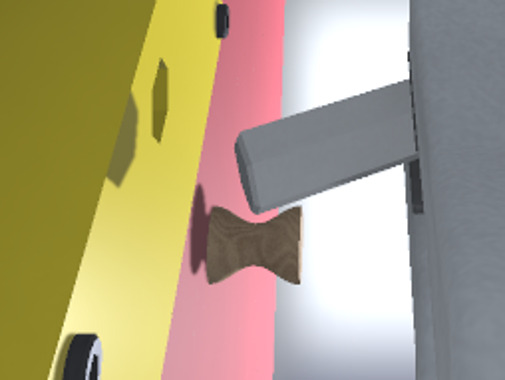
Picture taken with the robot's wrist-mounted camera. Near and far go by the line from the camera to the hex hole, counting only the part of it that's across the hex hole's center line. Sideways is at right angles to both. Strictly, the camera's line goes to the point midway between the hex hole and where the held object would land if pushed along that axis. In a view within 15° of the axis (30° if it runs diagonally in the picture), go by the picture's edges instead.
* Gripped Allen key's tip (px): (243,174)
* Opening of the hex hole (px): (160,100)
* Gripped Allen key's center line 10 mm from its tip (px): (328,146)
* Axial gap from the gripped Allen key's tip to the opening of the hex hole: 9.7 mm
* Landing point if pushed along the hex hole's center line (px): (155,174)
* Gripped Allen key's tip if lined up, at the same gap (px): (246,100)

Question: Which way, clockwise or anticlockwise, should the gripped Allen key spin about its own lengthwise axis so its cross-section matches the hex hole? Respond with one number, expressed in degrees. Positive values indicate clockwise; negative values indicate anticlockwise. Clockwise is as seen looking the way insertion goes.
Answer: 0

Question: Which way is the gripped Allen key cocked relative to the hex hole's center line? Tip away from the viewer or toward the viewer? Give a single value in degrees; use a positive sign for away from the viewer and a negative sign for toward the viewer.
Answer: -14

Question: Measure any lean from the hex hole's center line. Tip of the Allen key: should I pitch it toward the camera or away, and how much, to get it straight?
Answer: Away, 14°
